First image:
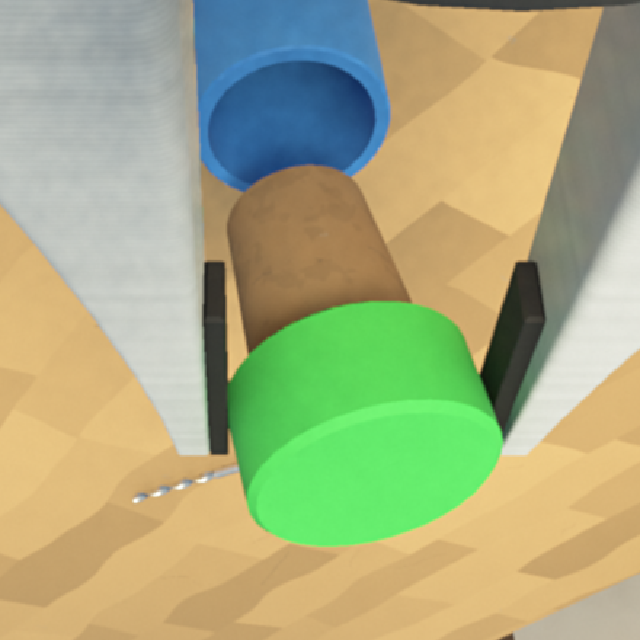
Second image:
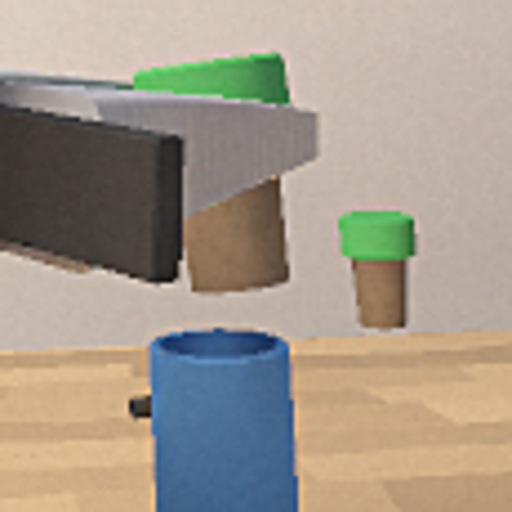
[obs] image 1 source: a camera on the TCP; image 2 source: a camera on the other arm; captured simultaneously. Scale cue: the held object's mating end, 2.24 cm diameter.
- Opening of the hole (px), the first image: (291, 129)
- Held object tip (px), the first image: (295, 219)
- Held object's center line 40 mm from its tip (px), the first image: (368, 456)
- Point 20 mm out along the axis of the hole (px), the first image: (308, 238)
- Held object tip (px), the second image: (240, 285)
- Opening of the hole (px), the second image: (218, 343)
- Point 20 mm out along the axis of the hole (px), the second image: (212, 237)
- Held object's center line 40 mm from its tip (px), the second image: (209, 82)
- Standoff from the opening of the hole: 1.0 cm
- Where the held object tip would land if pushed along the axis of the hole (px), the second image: (243, 337)
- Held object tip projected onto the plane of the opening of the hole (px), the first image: (288, 167)

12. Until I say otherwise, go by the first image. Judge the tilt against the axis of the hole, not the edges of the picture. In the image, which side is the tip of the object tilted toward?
Left

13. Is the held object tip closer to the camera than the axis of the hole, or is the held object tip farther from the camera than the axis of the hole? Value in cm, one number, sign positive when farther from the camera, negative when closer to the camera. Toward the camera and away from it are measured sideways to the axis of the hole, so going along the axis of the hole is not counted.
0.7

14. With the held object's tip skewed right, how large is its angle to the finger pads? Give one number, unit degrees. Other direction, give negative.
-11.4

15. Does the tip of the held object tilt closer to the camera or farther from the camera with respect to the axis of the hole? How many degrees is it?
Farther, 0.7°

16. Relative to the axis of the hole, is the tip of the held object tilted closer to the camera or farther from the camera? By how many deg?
Farther, 0.7°
